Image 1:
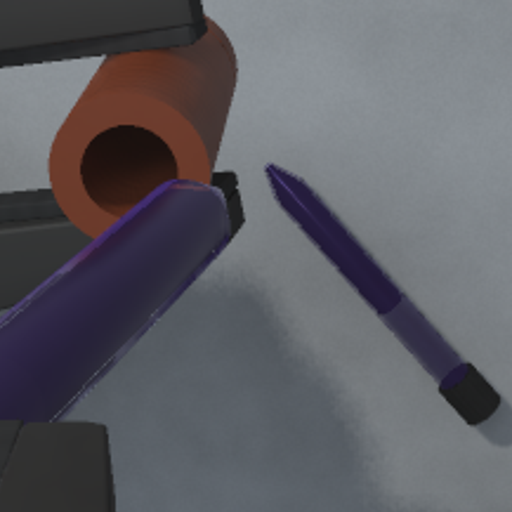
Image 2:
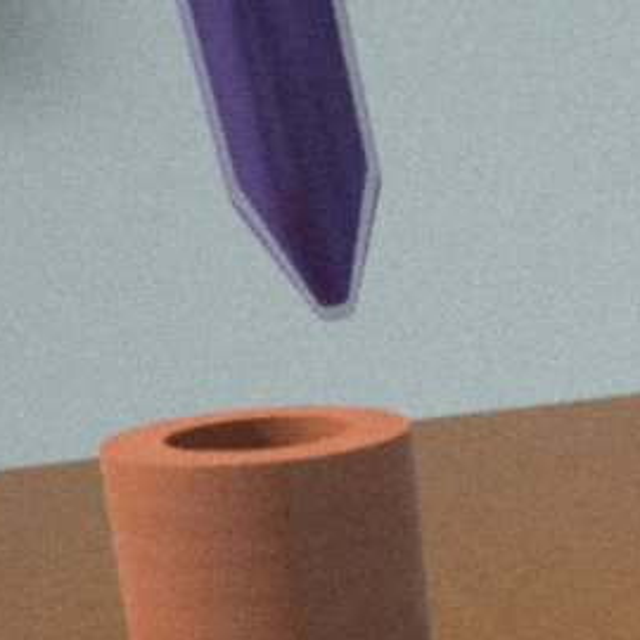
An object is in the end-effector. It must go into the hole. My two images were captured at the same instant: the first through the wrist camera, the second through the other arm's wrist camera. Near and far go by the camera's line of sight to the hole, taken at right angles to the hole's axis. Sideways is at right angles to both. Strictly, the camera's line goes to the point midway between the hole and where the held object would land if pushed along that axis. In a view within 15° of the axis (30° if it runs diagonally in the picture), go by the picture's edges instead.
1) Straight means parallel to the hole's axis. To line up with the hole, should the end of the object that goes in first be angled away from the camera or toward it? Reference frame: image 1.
away
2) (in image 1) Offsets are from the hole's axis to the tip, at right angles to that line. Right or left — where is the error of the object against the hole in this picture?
Right
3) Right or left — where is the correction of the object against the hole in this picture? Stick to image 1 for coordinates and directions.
Left
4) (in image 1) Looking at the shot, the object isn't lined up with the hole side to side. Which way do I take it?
Left
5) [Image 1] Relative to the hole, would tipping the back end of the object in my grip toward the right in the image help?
Yes
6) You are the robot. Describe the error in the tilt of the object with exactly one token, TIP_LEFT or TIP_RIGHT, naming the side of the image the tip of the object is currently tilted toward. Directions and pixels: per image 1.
TIP_RIGHT
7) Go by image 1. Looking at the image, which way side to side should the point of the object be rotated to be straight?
Left
